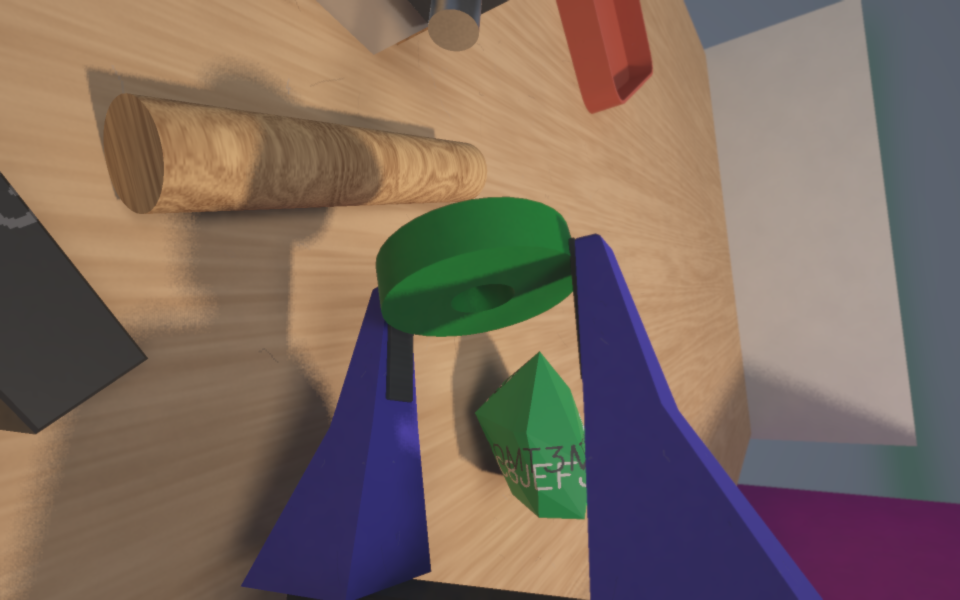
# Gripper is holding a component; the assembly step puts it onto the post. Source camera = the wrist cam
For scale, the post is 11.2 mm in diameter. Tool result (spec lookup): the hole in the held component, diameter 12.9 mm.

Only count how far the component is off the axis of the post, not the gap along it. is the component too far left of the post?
no
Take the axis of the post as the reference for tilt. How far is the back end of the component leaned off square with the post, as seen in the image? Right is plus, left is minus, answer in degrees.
15°
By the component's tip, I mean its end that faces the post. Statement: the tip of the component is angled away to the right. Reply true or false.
false
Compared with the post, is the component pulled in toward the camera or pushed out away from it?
Pushed out
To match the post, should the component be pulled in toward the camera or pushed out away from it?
Pulled in
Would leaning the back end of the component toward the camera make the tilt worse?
Yes
